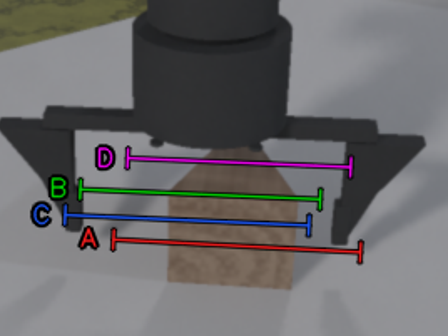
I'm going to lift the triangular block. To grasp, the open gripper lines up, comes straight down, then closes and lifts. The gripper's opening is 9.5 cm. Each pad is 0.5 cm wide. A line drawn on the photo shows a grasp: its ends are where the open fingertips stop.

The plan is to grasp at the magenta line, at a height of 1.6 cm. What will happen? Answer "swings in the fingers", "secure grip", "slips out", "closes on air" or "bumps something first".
closes on air
